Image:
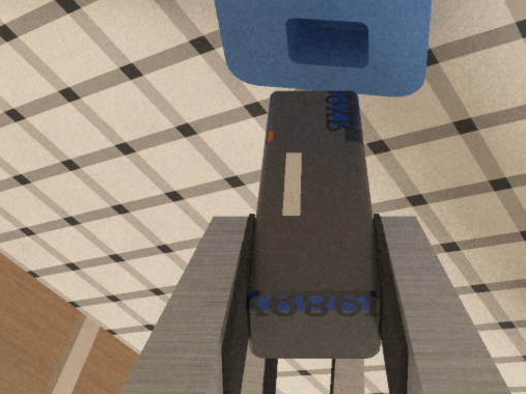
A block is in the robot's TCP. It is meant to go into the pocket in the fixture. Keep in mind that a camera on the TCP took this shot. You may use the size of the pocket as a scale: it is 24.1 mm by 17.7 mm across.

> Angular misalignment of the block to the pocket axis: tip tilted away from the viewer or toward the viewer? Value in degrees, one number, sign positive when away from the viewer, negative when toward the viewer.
16
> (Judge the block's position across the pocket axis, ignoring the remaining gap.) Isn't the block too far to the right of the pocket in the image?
Yes
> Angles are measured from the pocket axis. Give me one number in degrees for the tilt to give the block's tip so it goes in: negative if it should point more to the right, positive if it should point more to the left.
-7°
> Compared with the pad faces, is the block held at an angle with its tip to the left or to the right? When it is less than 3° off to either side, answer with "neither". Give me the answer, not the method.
neither
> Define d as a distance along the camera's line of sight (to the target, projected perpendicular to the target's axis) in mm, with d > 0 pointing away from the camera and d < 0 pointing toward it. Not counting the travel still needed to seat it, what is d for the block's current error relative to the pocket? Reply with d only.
4.9
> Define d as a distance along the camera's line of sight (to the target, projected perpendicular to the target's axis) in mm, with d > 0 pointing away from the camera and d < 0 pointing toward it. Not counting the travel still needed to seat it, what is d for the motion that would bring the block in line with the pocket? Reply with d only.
-4.9
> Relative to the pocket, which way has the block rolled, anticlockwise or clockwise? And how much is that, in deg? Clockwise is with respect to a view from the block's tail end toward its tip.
2° clockwise
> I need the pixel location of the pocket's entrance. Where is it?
[327, 43]
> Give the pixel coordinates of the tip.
[314, 116]
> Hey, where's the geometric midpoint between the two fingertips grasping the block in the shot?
[314, 247]
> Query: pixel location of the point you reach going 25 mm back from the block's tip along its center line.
[314, 175]
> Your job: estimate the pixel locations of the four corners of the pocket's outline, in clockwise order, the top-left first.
[284, 17], [368, 22], [368, 69], [289, 63]
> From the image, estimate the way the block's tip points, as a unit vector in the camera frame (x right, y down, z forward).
[0.01, -0.44, 0.90]
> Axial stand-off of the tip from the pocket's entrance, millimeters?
24.5 mm
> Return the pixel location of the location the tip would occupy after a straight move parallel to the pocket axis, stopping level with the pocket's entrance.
[327, 56]
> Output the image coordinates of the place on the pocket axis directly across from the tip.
[313, 103]
